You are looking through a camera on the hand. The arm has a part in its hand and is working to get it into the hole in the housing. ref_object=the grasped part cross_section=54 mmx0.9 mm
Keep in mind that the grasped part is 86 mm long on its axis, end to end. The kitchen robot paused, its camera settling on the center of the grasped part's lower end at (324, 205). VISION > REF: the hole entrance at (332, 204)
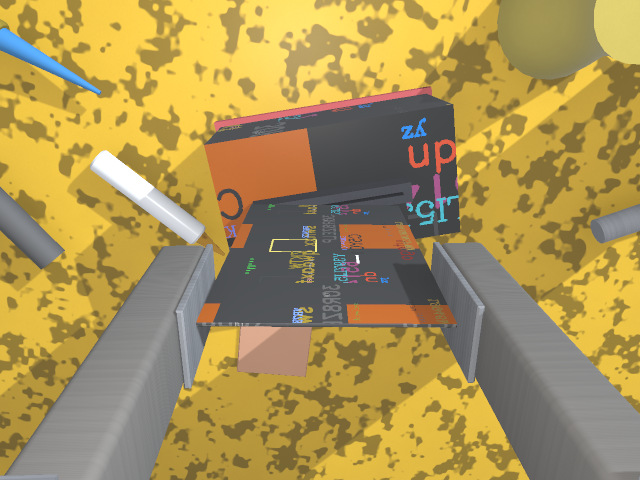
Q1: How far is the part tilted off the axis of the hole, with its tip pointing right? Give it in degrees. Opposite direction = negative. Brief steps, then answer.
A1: Tip at (324, 205)
50 mm back along its center line: (325, 258)
If it were straight, that would be at (333, 261)
The difference has a component of 7.3 px left
At about 3.65 px/mm, that's 7.3 / 3.65 = 2.0 mm
Its rear end leans asin(2.0 / 50) = 2° that way, so its tip points right
Answer: 2

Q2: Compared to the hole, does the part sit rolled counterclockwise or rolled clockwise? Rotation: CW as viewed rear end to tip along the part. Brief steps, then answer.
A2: Across its tip, its midline runs from (255, 205) to (394, 206)
Matched to the hole, that would run from (256, 216) to (394, 195)
So it's rolled about 9° clockwise
Answer: Clockwise

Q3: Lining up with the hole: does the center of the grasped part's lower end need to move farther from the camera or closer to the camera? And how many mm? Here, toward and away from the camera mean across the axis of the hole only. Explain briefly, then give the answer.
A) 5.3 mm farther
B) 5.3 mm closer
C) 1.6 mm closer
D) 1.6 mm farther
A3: Tip at (324, 205), hole at (332, 204)
Gap along the axis ≈ 4.8 mm
Pushed straight in, it lands at (324, 202)
Its miss has a component of 4.1 px closer to the camera
Scale that way ≈ 2.53 px/mm
Offset = 4.1 / 2.53 = 1.6 mm
Answer: D

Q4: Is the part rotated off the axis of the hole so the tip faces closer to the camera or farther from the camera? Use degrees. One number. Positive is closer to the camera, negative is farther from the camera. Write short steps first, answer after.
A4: Tip at (324, 205)
50 mm back along its center line: (325, 258)
If it were straight, that would be at (333, 261)
The difference has a component of 4.0 px closer to the camera
At about 3.33 px/mm, that's 4.0 / 3.33 = 1.2 mm
Its rear end leans asin(1.2 / 50) = 1° that way, so its tip points farther from the camera
Answer: -1

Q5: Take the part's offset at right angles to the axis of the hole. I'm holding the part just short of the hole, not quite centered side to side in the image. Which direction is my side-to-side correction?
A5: Rightward.
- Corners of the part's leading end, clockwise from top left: (255, 204), (394, 205), (394, 207), (255, 206)
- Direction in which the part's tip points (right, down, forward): [0.01, -0.35, 0.94]
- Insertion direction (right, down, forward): [-0.04, -0.37, 0.93]
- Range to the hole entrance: 18.9 cm
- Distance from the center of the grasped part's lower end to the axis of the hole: 3.3 mm
